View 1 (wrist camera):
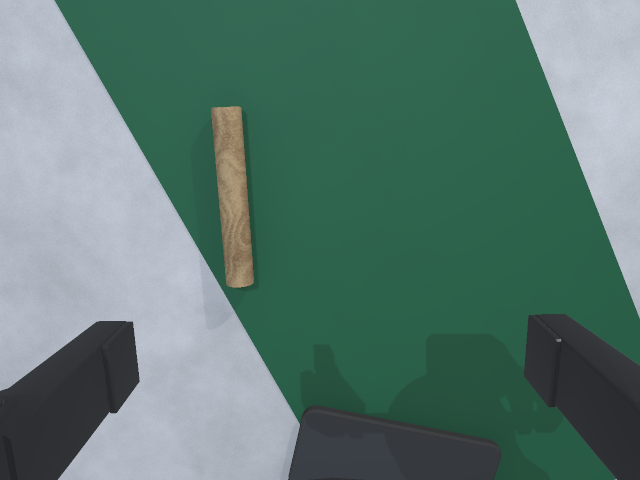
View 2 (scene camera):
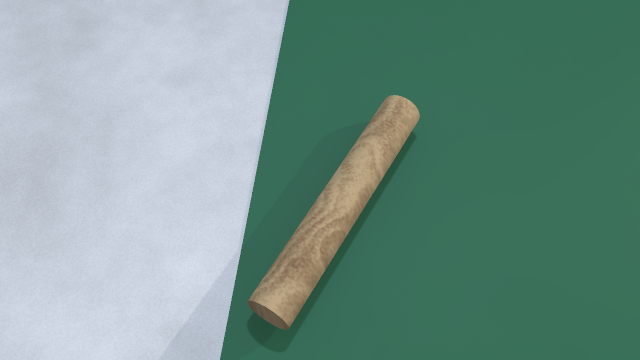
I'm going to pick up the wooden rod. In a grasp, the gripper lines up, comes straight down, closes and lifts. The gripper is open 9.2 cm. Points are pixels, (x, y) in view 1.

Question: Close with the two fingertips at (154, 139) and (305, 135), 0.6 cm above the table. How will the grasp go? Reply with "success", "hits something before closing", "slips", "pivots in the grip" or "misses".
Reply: success
